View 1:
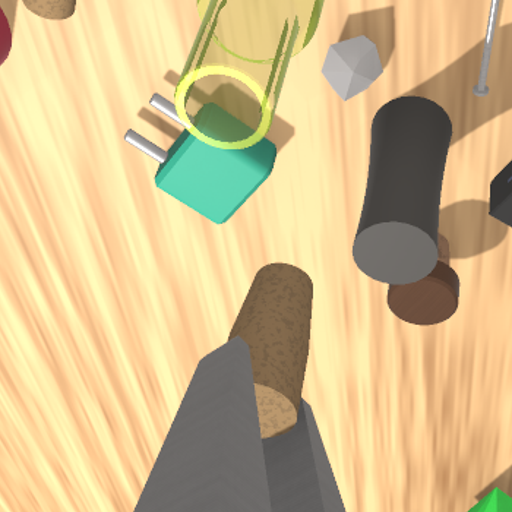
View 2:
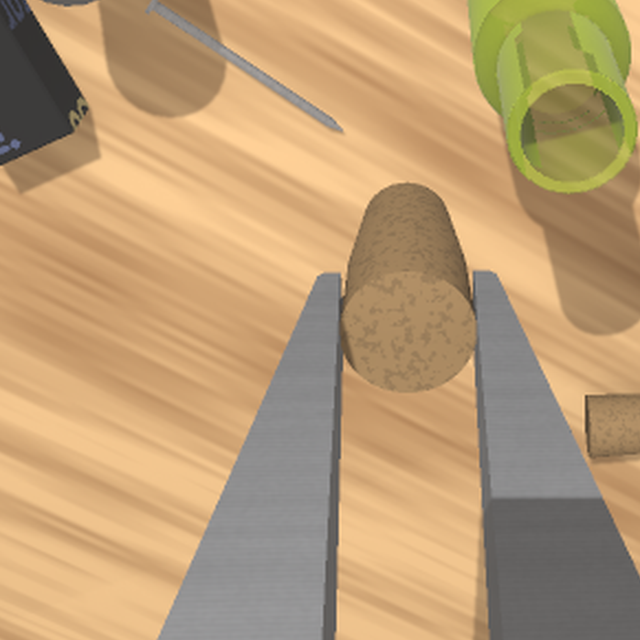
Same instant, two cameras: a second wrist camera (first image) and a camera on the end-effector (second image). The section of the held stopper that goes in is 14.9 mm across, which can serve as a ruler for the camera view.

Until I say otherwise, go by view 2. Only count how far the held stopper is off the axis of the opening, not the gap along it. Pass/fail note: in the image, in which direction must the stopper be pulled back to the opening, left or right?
Right
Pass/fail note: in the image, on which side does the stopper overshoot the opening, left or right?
Left
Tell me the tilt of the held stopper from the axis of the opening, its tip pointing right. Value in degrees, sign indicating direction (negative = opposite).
-1
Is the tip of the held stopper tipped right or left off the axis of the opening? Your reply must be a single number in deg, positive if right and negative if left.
-1
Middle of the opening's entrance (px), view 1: x=223, y=109
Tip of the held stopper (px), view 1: x=283, y=284
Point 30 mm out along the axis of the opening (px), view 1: x=188, y=210
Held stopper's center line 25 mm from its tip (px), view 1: x=259, y=383
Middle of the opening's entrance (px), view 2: x=572, y=133
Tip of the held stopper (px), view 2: x=406, y=222
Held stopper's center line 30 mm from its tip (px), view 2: x=408, y=328
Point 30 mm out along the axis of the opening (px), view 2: x=593, y=213
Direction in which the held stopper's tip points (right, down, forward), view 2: [-0.04, -0.47, 0.88]
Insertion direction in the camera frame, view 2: [-0.02, -0.47, 0.88]
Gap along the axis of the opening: 27.7 mm
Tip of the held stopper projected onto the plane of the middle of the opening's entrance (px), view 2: x=408, y=147
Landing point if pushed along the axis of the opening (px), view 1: x=305, y=191
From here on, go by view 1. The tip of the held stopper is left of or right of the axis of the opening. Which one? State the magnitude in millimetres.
Right, 20.7 mm
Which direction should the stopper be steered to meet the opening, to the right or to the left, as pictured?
It should be steered to the left.
